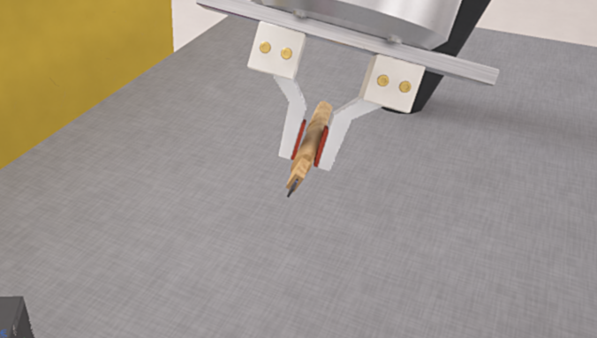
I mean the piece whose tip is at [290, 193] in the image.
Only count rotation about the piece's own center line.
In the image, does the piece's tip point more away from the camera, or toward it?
Toward
